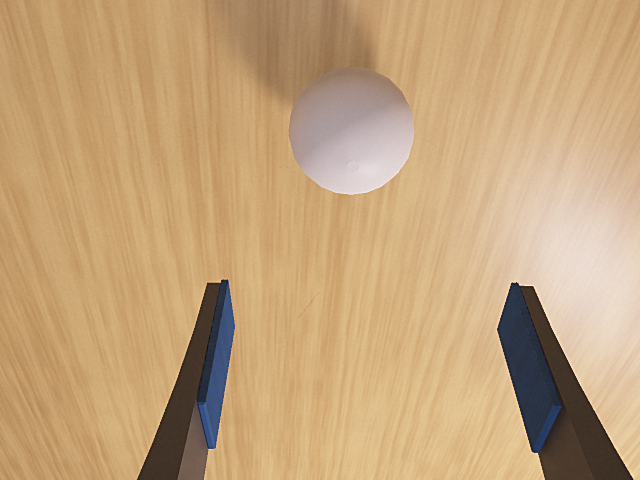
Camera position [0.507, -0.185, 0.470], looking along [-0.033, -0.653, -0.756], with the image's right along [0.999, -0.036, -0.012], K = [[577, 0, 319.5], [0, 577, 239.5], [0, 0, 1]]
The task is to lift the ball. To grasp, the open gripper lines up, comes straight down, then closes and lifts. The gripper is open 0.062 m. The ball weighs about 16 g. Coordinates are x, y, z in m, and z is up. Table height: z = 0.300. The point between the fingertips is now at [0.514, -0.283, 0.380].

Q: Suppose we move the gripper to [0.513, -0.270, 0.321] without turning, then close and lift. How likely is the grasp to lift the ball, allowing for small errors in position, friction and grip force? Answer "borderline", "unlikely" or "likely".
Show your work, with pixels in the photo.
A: Open fingertips: [247, 123] and [461, 124]
Their height above the table: 0.021 m
Way in: clear.
The fingers overlap it by 0.016 m from their tips.
Width at the pads: 0.036 m
Once gripped, the pads press on it about 10° from head-on.
Weight: about 16 g
Center of mass: [351, 131], 0.004 m horizontally from the middle of where it's gripped
The pads can hold that.
Answer: likely
